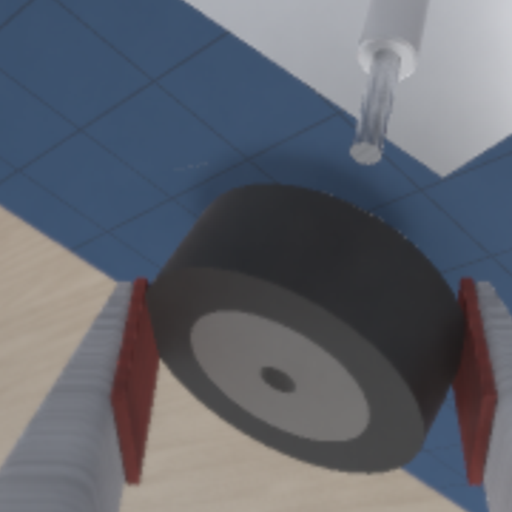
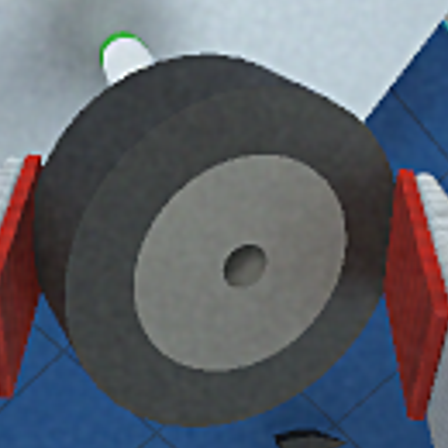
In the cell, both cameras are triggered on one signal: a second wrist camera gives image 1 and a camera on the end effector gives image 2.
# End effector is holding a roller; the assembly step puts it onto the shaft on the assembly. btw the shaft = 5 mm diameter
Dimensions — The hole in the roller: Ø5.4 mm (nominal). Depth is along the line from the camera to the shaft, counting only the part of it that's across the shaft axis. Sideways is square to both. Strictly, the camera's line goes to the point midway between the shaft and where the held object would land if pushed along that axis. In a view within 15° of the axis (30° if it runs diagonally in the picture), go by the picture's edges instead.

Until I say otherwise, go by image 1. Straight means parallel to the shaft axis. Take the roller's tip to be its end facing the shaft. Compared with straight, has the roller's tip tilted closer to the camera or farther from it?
Farther from the camera.
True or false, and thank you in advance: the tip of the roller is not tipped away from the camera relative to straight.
False
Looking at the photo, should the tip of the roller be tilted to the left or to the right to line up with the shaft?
To the left.
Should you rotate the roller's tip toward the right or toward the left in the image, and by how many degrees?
Toward the left, 15°
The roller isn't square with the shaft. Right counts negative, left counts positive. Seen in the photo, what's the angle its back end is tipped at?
15°
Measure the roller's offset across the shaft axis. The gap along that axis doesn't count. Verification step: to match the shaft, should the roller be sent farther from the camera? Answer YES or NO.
YES
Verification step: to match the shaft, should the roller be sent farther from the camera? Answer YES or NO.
YES
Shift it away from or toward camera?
Away
